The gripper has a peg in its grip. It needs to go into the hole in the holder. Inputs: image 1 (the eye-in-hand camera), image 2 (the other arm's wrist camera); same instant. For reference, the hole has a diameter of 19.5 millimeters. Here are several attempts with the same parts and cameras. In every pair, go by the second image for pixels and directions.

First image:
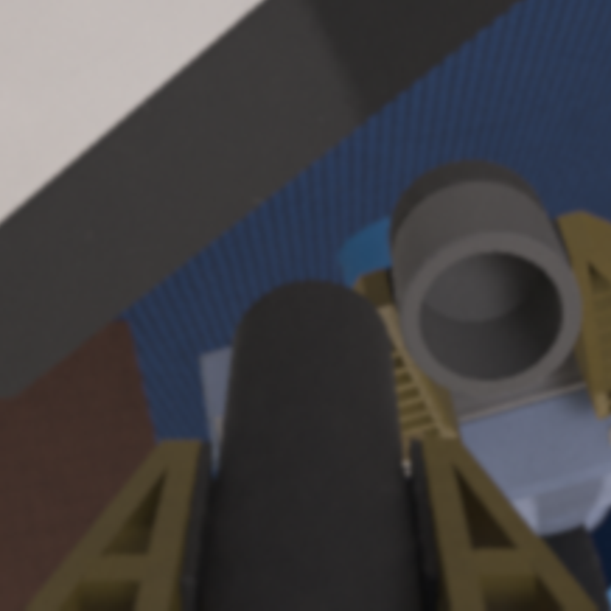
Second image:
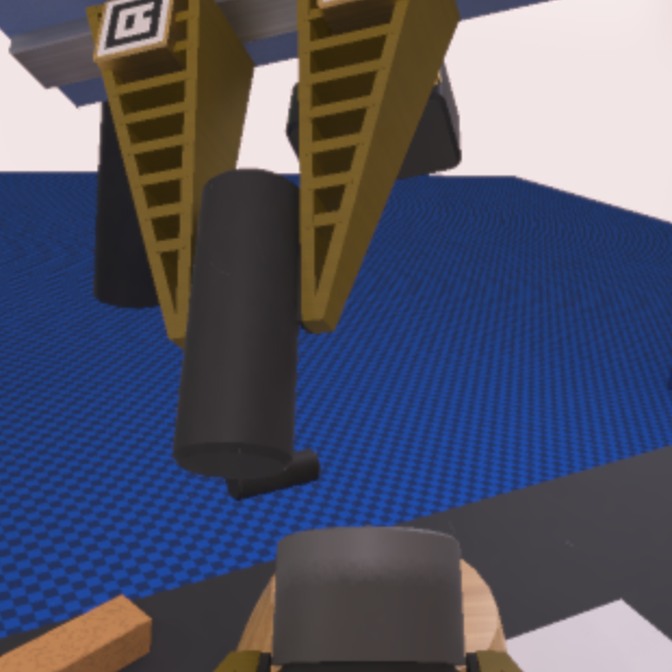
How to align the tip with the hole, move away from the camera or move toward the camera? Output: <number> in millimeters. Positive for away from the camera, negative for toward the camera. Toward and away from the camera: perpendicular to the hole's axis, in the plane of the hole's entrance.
-14.1
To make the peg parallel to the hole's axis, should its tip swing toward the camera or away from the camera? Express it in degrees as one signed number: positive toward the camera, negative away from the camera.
0

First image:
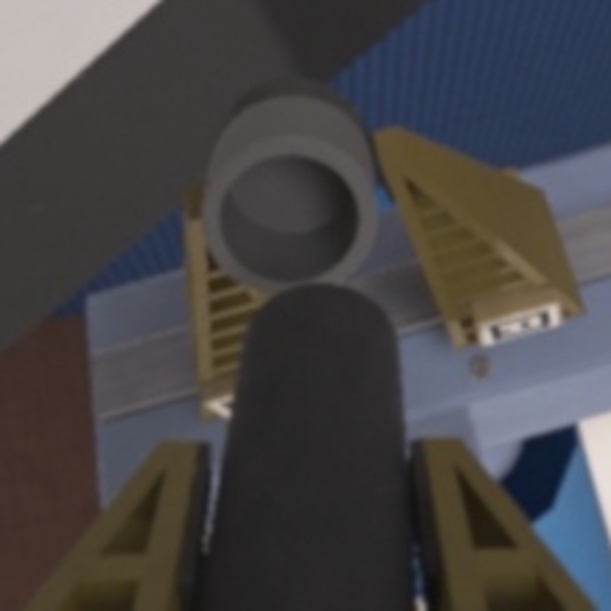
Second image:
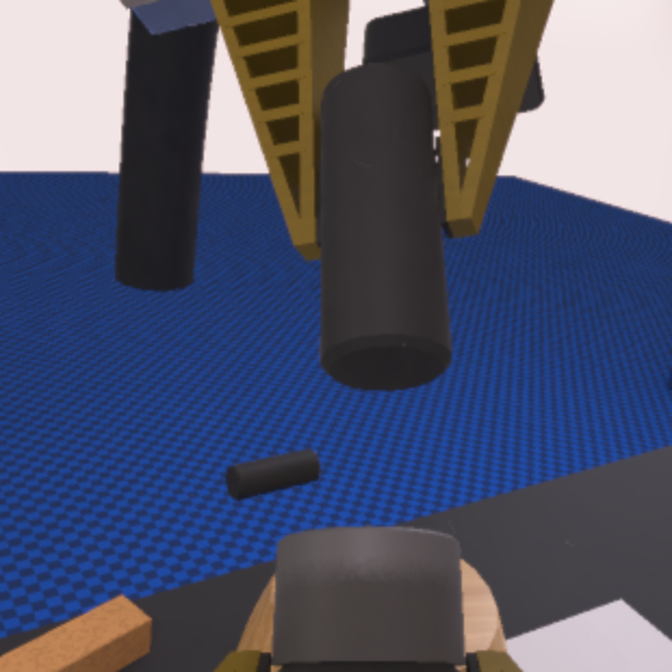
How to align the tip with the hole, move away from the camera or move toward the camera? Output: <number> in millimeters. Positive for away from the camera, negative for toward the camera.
5.9
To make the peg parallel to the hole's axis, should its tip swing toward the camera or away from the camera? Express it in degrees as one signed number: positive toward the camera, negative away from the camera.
-2
